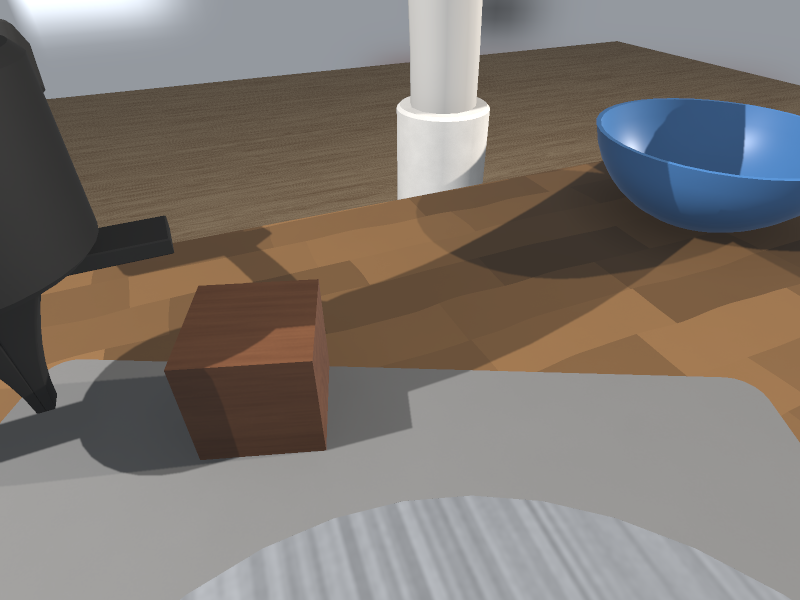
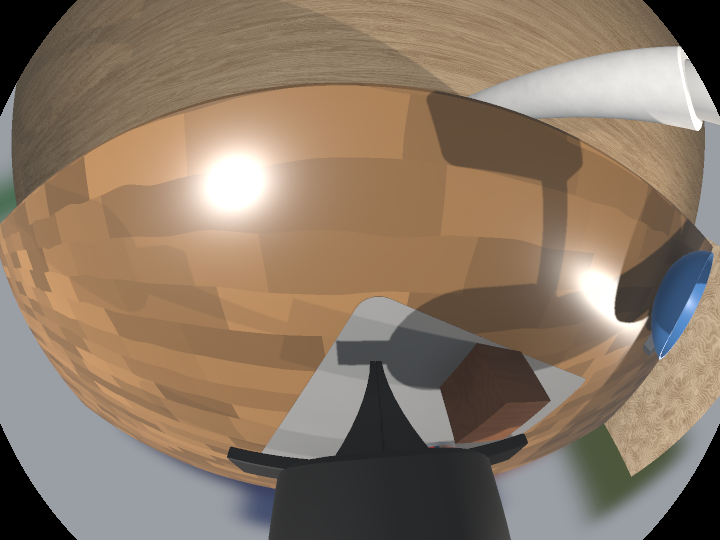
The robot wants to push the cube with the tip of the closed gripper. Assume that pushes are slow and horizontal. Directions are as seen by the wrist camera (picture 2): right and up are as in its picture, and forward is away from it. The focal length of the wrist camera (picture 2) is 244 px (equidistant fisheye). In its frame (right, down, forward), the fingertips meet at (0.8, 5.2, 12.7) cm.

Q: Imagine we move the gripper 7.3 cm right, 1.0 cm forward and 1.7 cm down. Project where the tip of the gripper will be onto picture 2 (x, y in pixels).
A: (483, 374)

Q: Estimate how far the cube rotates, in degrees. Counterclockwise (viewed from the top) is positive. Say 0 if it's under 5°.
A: -15

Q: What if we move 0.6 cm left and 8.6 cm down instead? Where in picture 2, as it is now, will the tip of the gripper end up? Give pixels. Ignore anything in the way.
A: (363, 471)
